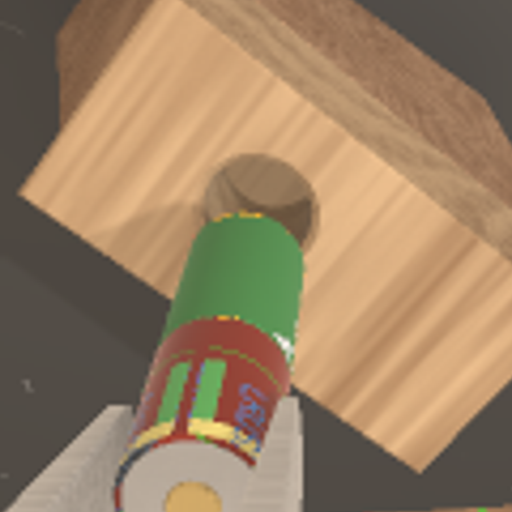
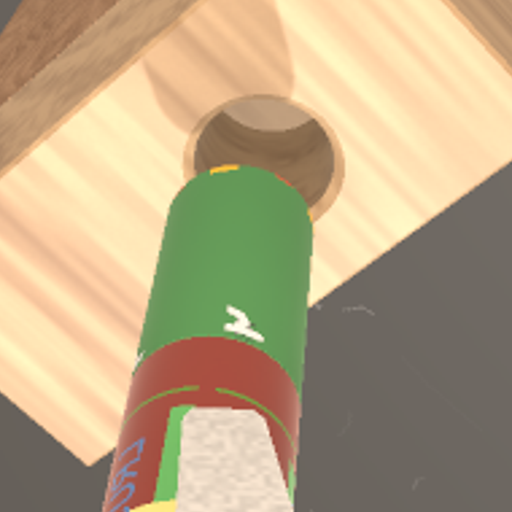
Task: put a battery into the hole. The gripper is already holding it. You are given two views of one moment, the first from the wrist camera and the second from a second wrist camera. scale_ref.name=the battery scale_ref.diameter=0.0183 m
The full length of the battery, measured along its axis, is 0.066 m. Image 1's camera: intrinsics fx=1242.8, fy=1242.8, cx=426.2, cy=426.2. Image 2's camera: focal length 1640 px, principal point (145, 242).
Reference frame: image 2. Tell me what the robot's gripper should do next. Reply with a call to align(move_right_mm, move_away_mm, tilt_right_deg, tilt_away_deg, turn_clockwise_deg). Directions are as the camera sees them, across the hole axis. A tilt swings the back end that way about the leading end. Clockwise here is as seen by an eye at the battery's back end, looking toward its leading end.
align(2.2, 0.0, 1, -1, 0)
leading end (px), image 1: (246, 265)
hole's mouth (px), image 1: (256, 214)
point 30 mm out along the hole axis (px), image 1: (234, 288)
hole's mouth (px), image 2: (263, 167)
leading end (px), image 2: (239, 227)
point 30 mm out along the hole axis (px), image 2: (252, 290)
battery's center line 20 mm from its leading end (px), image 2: (226, 319)
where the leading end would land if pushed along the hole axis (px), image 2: (246, 165)
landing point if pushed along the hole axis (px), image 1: (257, 227)
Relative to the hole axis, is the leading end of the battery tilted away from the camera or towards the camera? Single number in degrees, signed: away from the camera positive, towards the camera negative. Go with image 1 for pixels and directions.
-1
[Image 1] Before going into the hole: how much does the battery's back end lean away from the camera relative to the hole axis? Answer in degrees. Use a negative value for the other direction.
1
